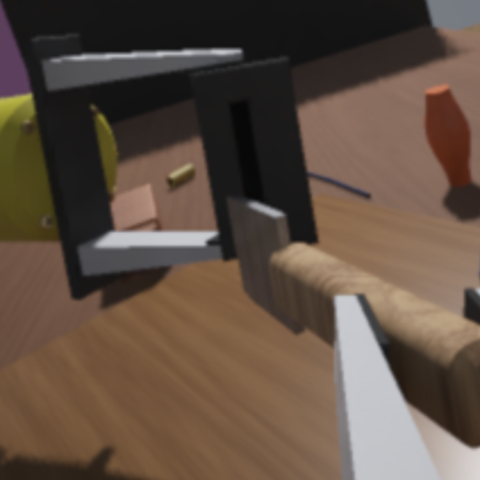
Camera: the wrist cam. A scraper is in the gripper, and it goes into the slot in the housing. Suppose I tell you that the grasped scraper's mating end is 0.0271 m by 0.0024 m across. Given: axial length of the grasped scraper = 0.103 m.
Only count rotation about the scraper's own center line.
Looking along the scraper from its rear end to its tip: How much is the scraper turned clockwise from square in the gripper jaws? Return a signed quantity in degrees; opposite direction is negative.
-10.1
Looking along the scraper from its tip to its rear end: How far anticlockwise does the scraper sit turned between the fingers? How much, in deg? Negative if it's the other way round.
-10.1
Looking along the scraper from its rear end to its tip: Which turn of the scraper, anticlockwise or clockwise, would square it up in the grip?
clockwise
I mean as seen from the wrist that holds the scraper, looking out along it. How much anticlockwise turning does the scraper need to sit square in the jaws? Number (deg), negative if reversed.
-10.1
